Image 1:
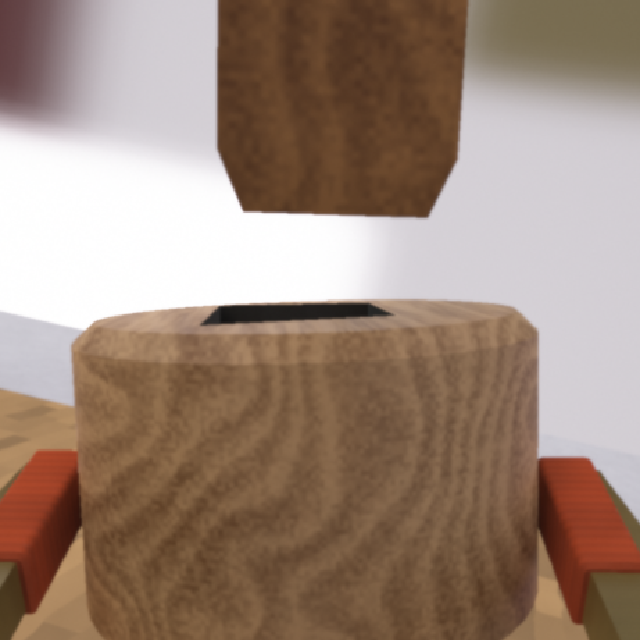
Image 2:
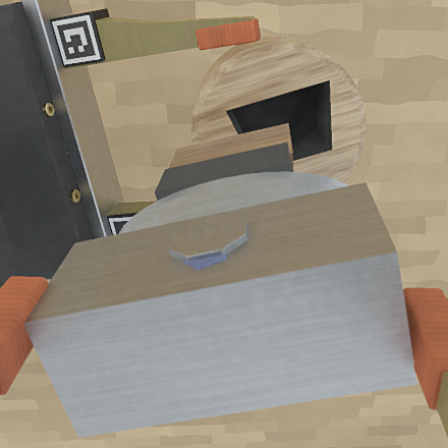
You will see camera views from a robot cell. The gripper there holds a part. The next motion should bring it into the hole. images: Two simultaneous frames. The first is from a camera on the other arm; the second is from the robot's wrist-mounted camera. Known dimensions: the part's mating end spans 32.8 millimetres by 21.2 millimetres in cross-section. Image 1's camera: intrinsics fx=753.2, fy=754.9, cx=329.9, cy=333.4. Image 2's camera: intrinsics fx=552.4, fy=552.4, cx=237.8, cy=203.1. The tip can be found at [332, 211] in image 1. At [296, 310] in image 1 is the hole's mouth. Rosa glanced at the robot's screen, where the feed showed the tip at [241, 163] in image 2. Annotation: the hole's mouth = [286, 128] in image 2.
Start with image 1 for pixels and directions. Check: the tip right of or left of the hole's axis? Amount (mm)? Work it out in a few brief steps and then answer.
Tip at [332, 211], hole at [296, 310]
Gap along the axis ≈ 11.7 mm
Pushed straight in, it lands at [335, 320]
Its miss has a component of 38.1 px right
Scale that way ≈ 8.42 px/mm
Offset = 38.1 / 8.42 = 4.5 mm
Answer: 4.5 mm right
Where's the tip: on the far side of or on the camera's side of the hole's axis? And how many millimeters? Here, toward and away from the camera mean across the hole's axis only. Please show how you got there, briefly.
Image 1: tip at [332, 211], hole at [296, 310]
Image 2: tip at [241, 163], hole at [286, 128]
Let g be the gap along the axis, d the offset away from image 1's camera, and s the offset to the right in image 1
s ≈ 4.5 mm
In image 1 it looks 10.5 mm out along the axis: 1.0 g + 0.07 d = 10.5
In image 2 it looks -16.7 mm across the axis (right is positive): 0.96 d - 0.29 s = -16.7
Solving: g = 11.6 mm, d = -16.0 mm
Answer: 16.0 mm to the camera's side
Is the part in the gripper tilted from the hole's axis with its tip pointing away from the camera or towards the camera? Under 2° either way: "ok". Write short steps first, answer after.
Tip at [332, 211]
10 mm back along its center line: [335, 113]
If it were straight, that would be at [329, 115]
The difference has a component of 1.7 px towards the camera
At about 1.79 px/mm, that's 1.7 / 1.79 = 0.9 mm
Its tail end leans asin(0.9 / 10) = 5° that way, so its tip points away from the camera
Answer: Away
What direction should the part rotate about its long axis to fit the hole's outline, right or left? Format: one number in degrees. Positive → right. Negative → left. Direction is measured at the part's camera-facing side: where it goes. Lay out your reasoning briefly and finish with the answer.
Across its tip, its midline runs from [251, 208] to [412, 214]
Matched to the hole, that would run from [251, 208] to [411, 214]
So it's rolled about 2° left
Answer: 2
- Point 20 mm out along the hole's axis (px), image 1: [291, 153]
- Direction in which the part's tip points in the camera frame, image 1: [-0.04, 0.98, 0.19]
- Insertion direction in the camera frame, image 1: [0.03, 0.99, 0.10]
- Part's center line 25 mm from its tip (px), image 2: [238, 196]
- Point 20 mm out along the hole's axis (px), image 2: [294, 143]
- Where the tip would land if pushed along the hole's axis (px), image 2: [240, 153]
